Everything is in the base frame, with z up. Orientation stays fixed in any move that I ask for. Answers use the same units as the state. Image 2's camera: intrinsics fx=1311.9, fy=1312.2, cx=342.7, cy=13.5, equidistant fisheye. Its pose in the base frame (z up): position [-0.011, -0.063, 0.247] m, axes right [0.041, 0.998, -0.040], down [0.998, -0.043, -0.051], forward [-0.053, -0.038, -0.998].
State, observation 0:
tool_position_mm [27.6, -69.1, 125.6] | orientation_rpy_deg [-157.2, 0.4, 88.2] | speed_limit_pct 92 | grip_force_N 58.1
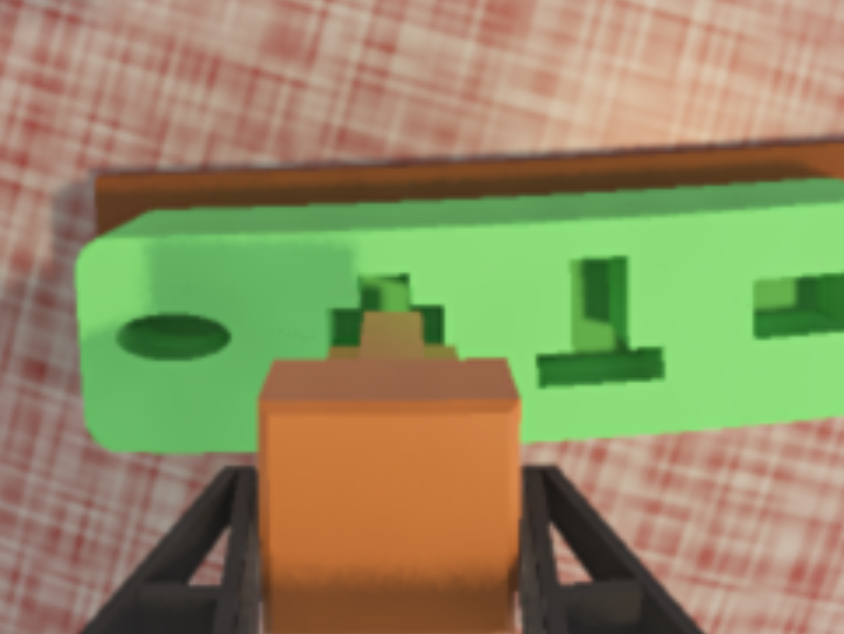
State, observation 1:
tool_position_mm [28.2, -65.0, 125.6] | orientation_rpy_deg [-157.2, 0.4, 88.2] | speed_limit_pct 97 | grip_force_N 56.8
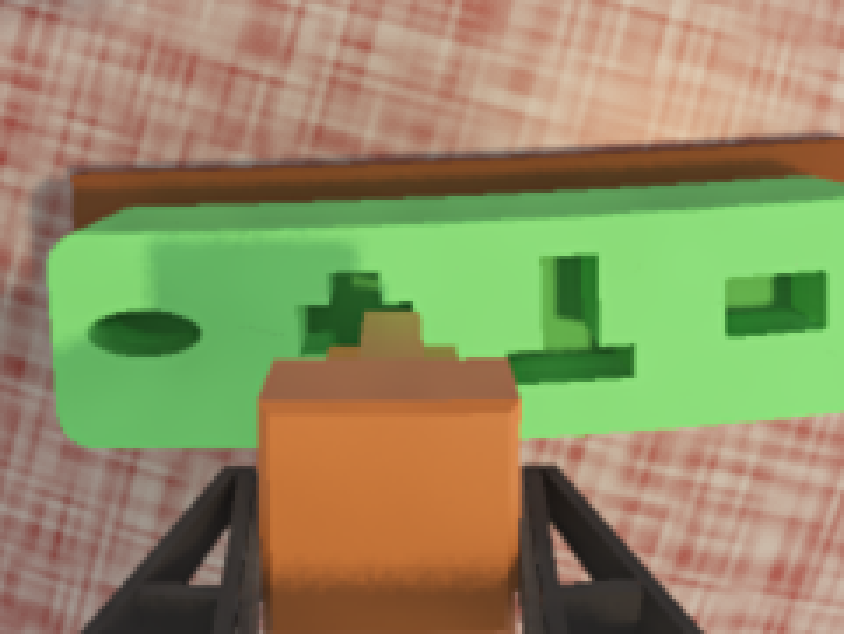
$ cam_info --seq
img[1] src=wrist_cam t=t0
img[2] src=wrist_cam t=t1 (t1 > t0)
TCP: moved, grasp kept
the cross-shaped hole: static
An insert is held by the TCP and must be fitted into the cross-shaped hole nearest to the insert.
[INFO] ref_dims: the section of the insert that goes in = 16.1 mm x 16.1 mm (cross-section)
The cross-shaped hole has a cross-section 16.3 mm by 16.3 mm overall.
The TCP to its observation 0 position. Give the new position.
[27.6, -69.1, 125.6]
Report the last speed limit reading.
97%
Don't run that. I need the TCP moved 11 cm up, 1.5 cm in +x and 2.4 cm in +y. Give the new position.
[43.2, -41.0, 235.6]
